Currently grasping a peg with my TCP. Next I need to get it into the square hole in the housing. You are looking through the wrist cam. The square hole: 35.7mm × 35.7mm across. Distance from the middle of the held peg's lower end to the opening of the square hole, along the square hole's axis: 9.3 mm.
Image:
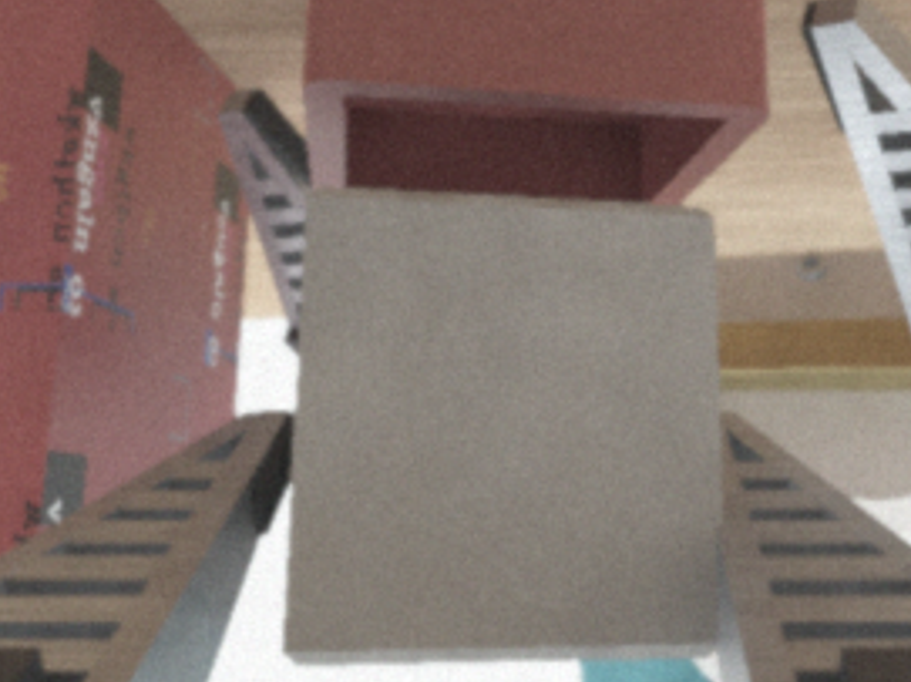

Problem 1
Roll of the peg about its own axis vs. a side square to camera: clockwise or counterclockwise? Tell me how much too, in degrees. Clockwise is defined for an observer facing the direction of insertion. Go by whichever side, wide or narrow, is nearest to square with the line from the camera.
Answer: 7 degrees clockwise
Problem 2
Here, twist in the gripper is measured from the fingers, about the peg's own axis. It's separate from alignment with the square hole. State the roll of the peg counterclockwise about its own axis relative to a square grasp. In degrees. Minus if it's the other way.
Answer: -12
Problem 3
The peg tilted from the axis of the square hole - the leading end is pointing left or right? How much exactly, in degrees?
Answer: 0 degrees
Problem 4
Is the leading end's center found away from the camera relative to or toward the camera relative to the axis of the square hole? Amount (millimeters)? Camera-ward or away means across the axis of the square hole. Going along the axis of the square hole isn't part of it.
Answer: 4.1 mm toward
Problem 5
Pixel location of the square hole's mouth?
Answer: (516, 162)
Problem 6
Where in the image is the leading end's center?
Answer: (491, 239)
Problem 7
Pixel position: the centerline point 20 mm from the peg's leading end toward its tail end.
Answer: (487, 440)
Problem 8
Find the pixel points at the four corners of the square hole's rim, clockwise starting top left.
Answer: (343, 94), (729, 119), (642, 212), (344, 198)
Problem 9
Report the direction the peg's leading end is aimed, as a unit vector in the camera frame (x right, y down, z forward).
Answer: [0.00, -0.97, 0.23]
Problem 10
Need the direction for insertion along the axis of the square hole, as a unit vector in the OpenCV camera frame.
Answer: [0.00, -0.97, 0.23]
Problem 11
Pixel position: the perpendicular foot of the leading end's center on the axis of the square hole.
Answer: (515, 248)
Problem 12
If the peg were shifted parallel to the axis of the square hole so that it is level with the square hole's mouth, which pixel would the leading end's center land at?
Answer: (492, 150)
